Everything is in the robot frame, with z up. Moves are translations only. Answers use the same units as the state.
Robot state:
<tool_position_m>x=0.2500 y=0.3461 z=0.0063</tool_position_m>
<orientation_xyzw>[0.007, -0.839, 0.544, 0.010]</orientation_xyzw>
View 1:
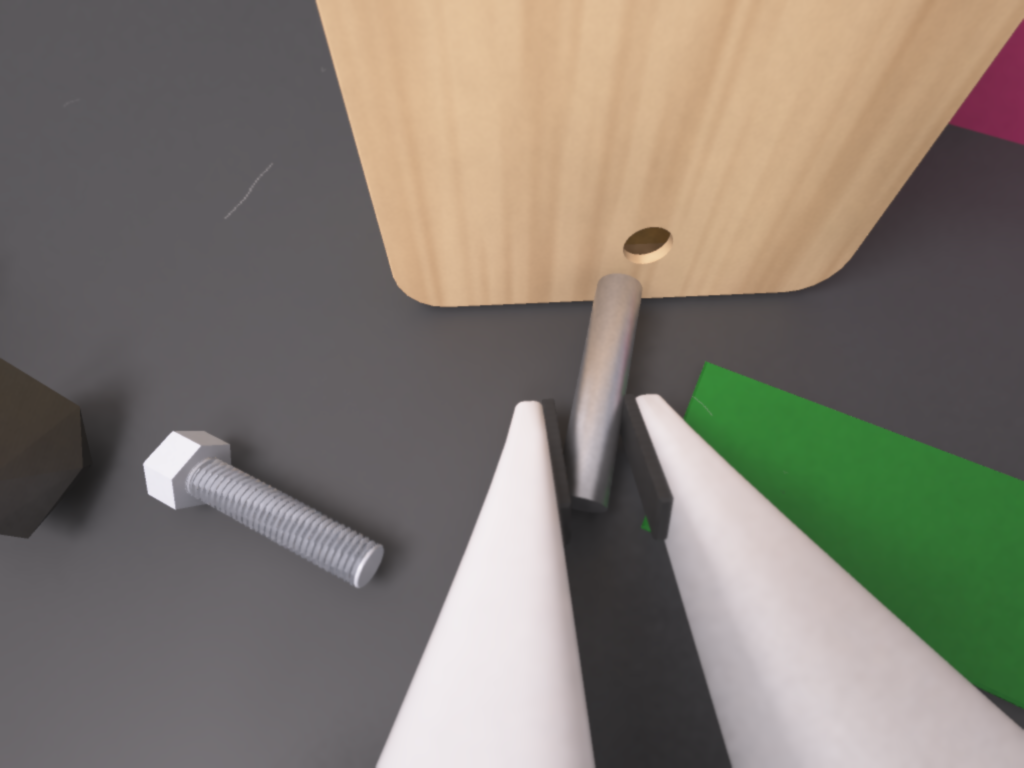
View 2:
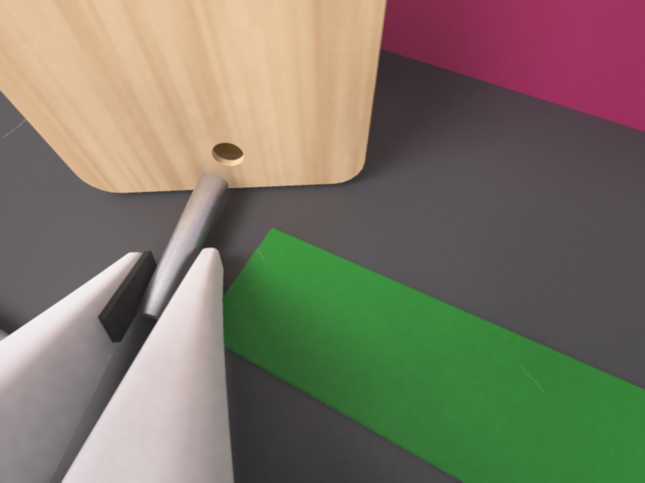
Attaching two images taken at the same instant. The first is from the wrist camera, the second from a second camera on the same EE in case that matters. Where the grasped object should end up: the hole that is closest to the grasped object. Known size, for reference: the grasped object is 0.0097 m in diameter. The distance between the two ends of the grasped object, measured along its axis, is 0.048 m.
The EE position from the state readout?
x=0.2500 y=0.3461 z=0.0063
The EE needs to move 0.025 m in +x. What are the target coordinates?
x=0.2750 y=0.3461 z=0.0063
